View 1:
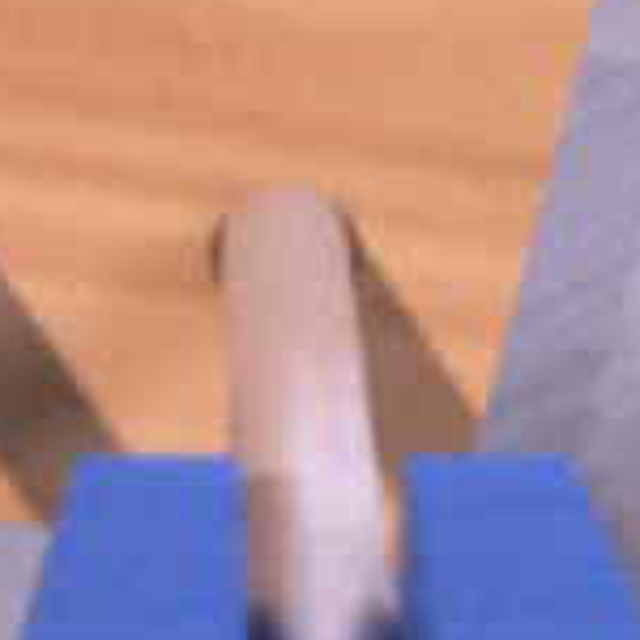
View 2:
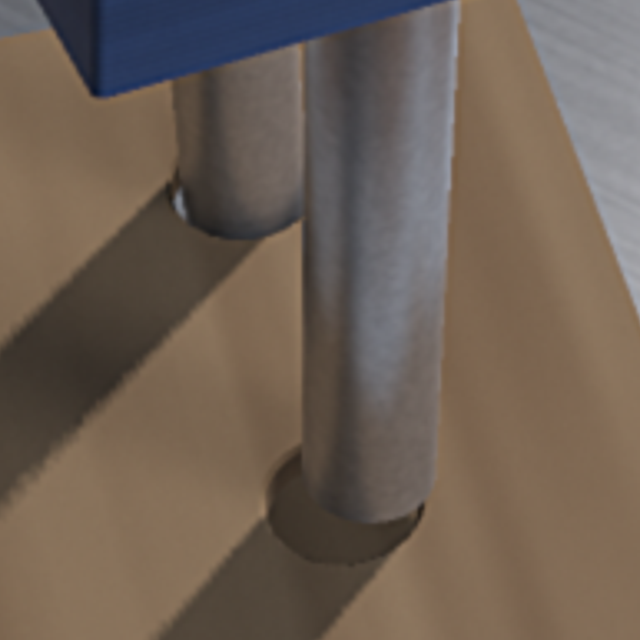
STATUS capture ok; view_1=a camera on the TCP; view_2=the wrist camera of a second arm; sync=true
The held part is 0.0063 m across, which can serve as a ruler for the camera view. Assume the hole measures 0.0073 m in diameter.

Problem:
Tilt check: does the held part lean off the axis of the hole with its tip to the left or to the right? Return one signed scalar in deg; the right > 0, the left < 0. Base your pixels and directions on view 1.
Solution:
1
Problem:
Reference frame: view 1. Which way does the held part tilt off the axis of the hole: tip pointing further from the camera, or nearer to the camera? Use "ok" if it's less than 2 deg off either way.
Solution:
further
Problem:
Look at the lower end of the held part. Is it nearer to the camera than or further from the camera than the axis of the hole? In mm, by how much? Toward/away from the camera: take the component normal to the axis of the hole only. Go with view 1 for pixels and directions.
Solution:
nearer, 1.4 mm
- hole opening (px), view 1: (284, 257)
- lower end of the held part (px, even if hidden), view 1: (283, 234)
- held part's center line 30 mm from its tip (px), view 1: (307, 534)
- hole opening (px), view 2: (342, 498)
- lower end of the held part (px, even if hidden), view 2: (368, 483)
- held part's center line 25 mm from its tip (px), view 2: (379, 83)
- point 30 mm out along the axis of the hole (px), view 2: (319, 29)
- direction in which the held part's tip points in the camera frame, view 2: [-0.03, 0.60, 0.80]
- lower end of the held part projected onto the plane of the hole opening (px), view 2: (368, 487)
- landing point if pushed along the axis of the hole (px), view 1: (282, 232)
